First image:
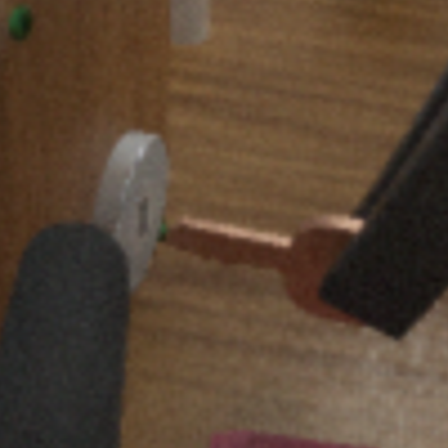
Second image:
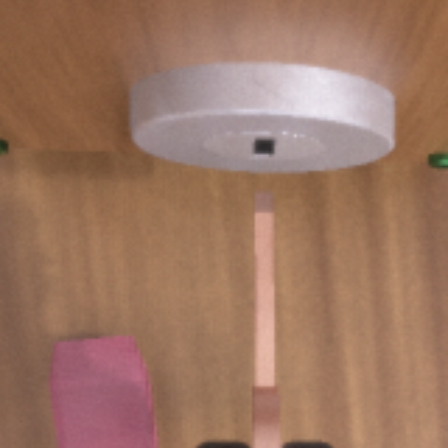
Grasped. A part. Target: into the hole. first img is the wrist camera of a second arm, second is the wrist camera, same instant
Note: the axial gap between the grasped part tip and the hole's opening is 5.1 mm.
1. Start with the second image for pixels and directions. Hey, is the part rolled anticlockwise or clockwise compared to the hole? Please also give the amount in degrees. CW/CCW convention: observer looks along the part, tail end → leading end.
0°
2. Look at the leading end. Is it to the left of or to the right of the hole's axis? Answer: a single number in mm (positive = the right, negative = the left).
-0.2
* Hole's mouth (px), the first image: (143, 217)
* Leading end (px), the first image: (167, 234)
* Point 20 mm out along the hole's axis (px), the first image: (244, 239)
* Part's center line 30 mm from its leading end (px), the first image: (320, 267)
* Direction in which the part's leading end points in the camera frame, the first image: [-0.95, -0.18, 0.24]
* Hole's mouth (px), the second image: (264, 146)
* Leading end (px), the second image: (263, 193)
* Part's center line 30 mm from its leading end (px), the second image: (265, 434)
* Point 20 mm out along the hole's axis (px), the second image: (265, 314)
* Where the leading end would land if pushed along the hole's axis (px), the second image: (262, 151)
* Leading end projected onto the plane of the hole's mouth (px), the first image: (143, 229)
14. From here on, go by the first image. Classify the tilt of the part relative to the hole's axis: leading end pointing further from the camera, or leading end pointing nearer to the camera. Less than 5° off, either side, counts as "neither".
neither
